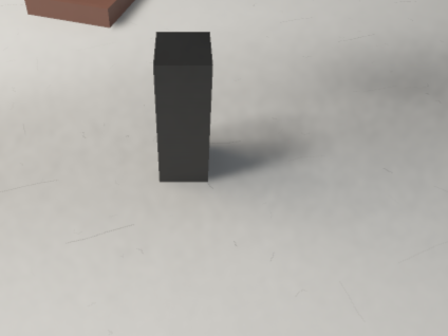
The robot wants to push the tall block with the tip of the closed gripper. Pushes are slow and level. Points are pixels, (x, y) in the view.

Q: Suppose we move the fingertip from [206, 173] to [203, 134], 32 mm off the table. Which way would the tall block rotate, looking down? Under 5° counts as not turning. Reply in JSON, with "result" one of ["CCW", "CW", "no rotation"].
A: {"result": "CCW"}
